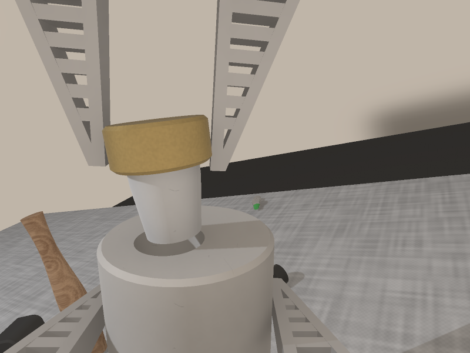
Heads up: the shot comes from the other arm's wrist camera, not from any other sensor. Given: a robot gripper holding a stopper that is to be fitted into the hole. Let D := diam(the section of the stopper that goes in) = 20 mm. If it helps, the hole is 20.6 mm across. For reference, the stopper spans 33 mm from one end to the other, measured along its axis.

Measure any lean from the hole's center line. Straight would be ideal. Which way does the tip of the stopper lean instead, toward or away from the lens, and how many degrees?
Toward the lens, 2°
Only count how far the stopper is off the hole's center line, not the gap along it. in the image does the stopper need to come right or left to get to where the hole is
left
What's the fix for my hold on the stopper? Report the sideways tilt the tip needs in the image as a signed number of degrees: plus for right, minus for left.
-6°
